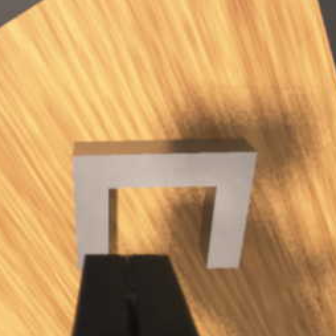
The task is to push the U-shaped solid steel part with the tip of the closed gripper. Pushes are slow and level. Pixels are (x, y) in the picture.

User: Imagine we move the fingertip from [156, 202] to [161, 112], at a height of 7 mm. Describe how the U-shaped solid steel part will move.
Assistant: It slides along with almost no turn.
